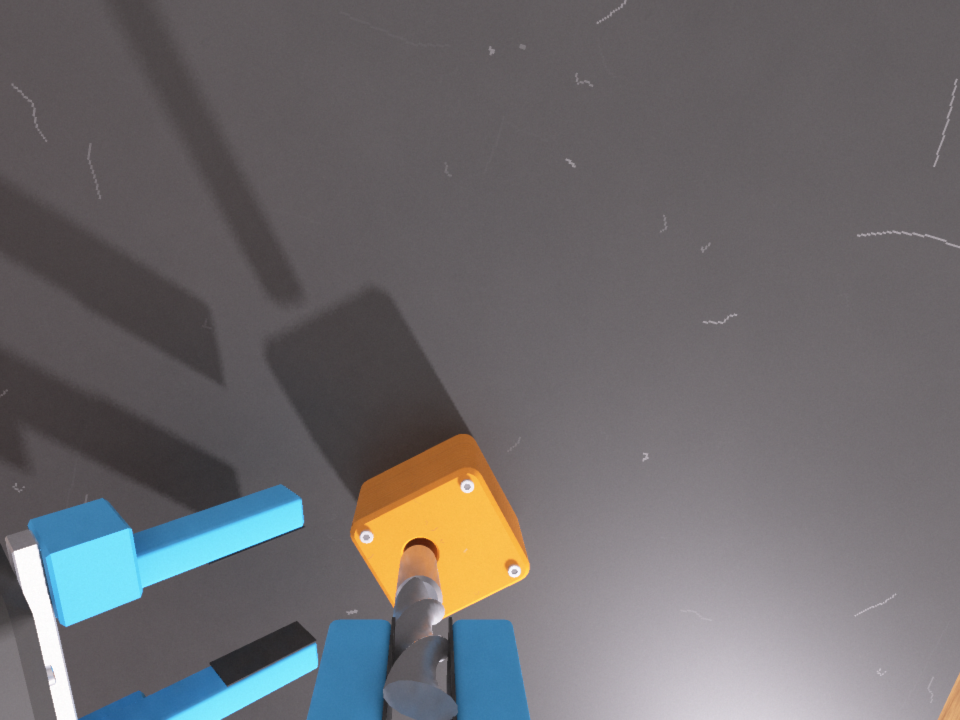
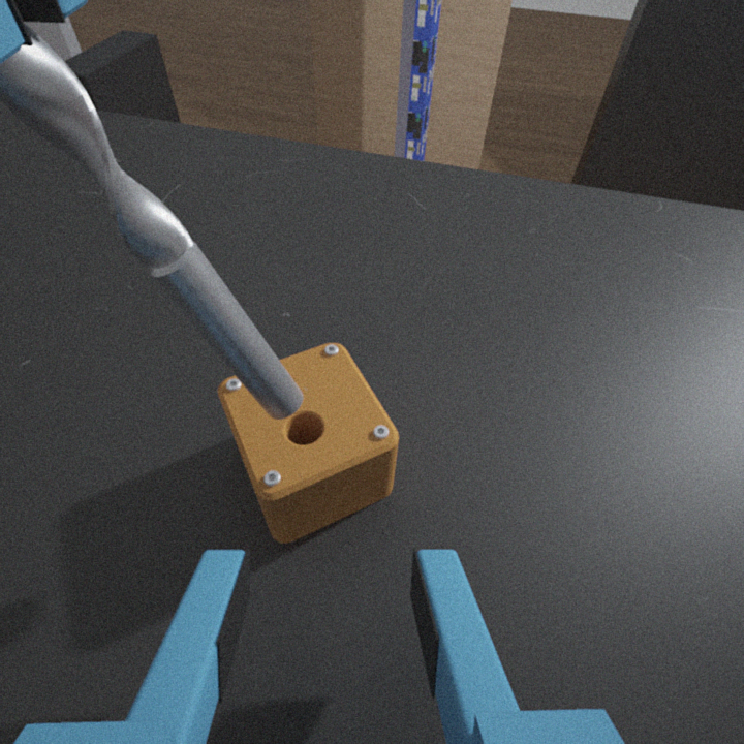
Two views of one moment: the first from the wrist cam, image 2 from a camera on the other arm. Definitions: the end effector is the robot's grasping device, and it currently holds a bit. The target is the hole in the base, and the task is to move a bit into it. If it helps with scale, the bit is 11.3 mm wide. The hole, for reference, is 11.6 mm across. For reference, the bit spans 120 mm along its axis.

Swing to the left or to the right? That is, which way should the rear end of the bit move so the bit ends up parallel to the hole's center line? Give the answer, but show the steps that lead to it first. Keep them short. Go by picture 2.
Leading end at (286, 404)
50 mm back along its center line: (180, 269)
If it were straight, that would be at (258, 263)
The difference has a component of 80.3 px to the left
At about 4.98 px/mm, that's 80.3 / 4.98 = 16.1 mm
Its rear end leans asin(16.1 / 50) = 19° that way, so its leading end points to the right
Final answer: right

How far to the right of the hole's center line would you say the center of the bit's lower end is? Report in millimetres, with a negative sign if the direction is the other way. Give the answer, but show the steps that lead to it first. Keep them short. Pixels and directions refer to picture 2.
Leading end at (286, 404), hole at (304, 427)
Gap along the axis ≈ 12.5 mm
Pushed straight in, it lands at (291, 428)
Its miss has a component of 12.6 px to the left
Scale that way ≈ 3.32 px/mm
Offset = 12.6 / 3.32 = 3.8 mm
Final answer: -3.8

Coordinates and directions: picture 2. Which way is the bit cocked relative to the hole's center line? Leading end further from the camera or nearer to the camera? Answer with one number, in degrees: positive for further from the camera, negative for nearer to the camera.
-7

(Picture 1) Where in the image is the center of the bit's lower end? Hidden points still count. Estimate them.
(418, 563)

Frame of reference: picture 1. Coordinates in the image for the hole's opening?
(420, 554)

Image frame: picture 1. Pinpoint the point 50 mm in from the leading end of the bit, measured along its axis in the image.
(418, 597)

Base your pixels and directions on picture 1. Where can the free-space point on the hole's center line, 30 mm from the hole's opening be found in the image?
(418, 605)

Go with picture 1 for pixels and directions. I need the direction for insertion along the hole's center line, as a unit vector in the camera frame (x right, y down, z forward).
[-0.07, -0.23, 0.97]

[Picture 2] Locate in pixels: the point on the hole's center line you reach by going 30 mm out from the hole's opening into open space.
(293, 364)

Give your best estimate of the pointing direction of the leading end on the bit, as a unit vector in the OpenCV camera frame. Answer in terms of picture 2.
[0.32, 0.62, 0.72]

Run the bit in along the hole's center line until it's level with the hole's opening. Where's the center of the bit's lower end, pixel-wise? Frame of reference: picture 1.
(418, 543)

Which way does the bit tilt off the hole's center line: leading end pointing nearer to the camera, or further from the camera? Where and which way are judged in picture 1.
further
